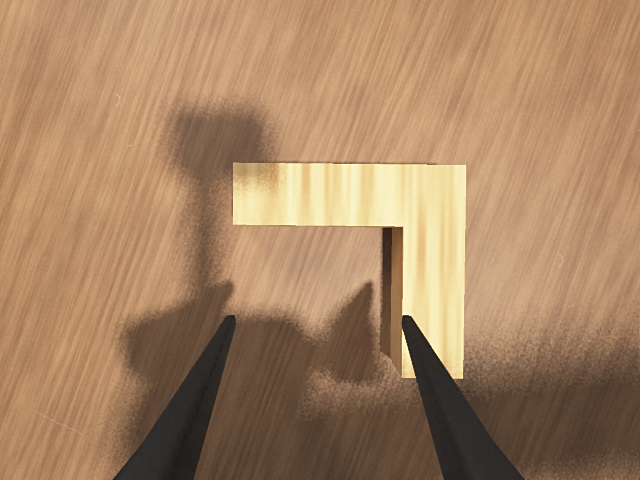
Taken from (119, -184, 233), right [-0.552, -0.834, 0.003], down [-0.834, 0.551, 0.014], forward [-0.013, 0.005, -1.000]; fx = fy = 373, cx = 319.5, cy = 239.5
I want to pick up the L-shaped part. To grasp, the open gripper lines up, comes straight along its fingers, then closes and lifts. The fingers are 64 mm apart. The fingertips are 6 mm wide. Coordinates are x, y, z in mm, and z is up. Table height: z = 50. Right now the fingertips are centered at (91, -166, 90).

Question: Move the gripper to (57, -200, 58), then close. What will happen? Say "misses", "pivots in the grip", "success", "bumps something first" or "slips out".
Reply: success

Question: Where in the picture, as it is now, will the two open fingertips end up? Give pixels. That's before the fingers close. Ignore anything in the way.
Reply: (351, 326) and (486, 325)

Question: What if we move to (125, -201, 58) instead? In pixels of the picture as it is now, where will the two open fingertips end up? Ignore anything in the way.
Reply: (272, 204) and (409, 204)

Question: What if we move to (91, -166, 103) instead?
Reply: (225, 329) and (409, 329)

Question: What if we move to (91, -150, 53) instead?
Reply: (223, 321) and (356, 321)
